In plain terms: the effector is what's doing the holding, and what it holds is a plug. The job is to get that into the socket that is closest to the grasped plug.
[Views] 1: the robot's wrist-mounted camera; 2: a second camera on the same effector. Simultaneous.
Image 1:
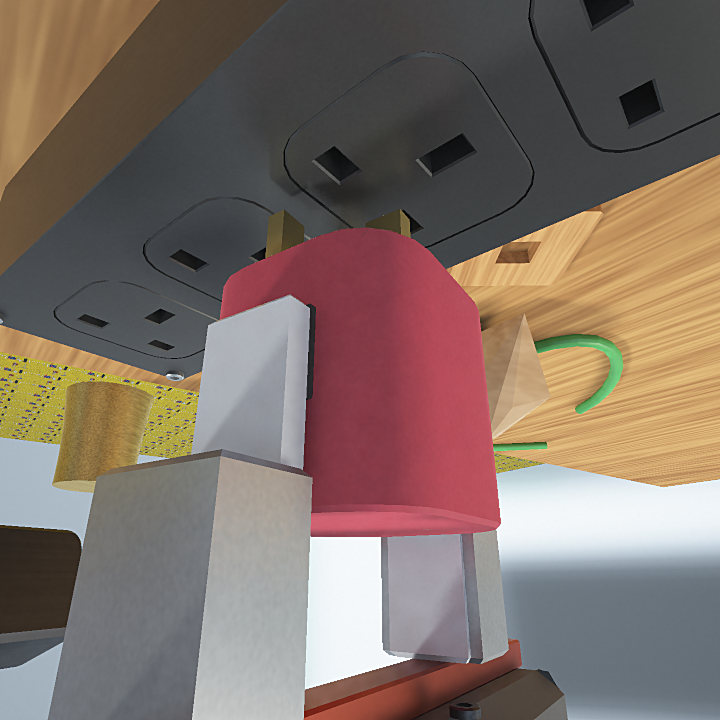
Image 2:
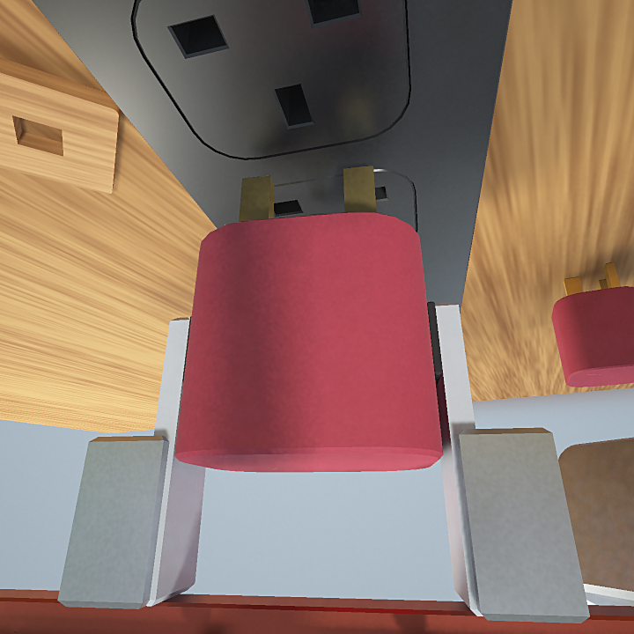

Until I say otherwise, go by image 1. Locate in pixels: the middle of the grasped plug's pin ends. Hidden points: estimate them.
(356, 232)
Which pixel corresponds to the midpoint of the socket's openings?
(412, 175)
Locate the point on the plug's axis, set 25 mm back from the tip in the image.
(355, 340)
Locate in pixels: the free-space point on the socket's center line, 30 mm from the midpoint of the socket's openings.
(422, 312)
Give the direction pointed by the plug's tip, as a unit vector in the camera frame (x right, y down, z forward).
[0.00, -0.92, 0.39]
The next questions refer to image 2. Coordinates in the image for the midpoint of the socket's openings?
(335, 223)
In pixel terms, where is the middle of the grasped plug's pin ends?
(314, 203)
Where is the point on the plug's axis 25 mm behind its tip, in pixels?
(314, 299)
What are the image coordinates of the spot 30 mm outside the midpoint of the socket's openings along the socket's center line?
(337, 326)
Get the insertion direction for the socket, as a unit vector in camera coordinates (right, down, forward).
[-0.01, -0.93, 0.37]
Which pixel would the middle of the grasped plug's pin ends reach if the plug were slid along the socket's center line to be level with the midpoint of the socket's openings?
(314, 188)
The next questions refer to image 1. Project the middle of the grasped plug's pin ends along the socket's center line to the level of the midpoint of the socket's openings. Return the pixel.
(355, 215)
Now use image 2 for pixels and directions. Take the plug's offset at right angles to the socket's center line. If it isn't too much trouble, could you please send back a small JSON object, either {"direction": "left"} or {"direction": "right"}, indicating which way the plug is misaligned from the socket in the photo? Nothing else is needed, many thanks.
{"direction": "left"}
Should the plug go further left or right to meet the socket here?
right
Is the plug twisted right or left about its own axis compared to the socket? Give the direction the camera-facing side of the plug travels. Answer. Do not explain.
right
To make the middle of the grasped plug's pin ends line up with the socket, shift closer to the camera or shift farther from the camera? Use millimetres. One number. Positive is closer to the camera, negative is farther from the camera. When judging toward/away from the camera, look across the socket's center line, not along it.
-14.8
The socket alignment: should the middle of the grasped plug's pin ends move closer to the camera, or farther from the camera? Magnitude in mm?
14.8 mm farther
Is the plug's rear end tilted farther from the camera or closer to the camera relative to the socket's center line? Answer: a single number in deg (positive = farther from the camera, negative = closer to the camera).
-1
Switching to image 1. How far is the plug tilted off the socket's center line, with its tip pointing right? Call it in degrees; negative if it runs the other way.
1
